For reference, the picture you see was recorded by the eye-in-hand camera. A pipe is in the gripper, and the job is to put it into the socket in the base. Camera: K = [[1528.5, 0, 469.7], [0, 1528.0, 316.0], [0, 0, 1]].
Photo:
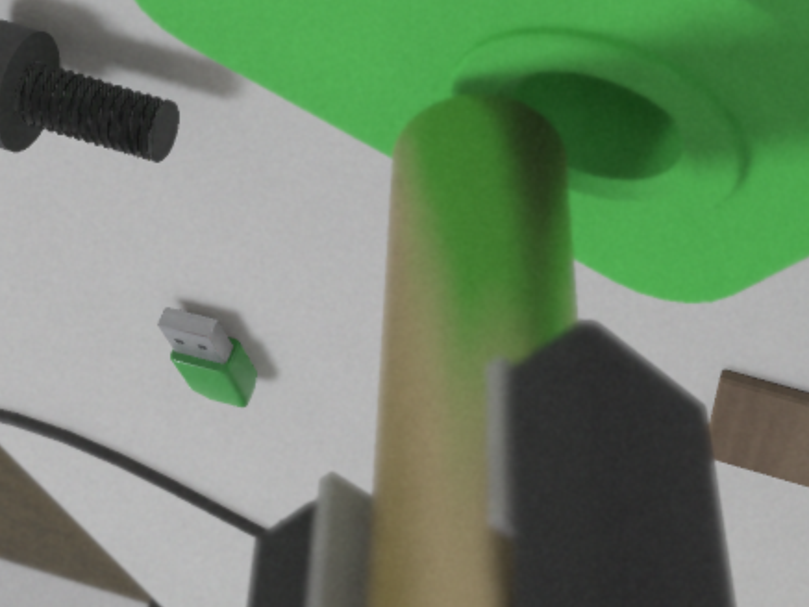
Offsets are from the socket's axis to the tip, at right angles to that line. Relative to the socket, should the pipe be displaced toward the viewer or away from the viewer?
Toward the viewer

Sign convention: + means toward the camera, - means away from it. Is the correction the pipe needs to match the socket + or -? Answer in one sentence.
The correction is +.

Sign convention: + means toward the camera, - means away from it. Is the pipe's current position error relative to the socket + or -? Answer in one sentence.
The error is -.

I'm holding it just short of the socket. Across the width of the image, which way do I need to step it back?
To the right.

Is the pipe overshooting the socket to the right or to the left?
left

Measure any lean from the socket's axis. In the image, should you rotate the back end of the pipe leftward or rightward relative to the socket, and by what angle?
Leftward, 14.2°

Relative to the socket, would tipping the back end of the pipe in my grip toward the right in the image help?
No

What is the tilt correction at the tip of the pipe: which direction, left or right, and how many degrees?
Right, 14.2°

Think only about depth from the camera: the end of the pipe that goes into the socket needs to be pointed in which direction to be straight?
Toward the camera

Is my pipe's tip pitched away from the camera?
Yes.
